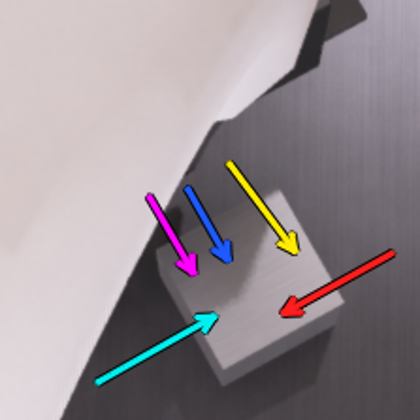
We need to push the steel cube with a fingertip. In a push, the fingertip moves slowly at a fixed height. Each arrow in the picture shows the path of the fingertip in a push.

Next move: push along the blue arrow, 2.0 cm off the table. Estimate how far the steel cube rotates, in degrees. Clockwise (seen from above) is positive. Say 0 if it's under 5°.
0
